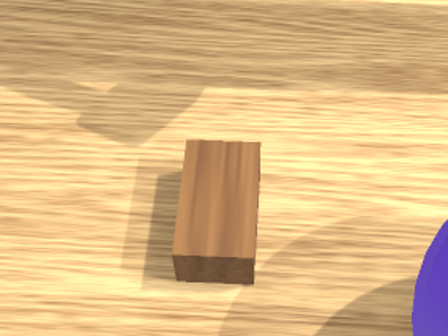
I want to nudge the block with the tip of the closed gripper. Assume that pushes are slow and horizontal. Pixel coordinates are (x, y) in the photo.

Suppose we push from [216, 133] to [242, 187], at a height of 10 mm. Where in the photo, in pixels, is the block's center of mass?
[219, 210]

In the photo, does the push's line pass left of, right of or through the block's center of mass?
Right of it

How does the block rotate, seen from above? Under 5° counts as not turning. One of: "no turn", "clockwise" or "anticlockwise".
clockwise
